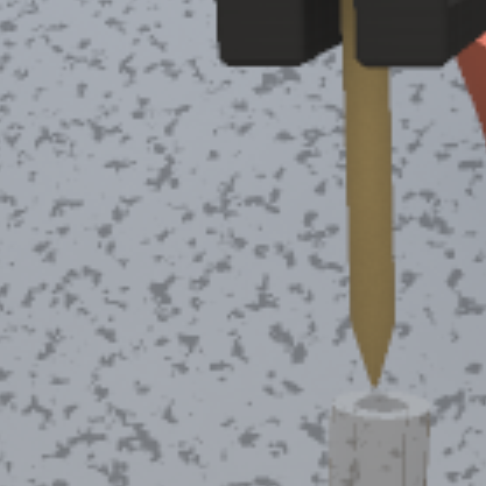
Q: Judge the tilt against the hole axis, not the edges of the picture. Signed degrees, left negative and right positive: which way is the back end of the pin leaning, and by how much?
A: -3.9°
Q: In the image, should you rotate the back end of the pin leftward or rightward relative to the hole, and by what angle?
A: Rightward, 3.9°
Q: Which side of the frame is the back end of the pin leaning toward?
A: Left
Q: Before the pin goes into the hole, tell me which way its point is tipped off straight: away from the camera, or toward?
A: Away
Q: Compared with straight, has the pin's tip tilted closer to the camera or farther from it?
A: Farther from the camera.
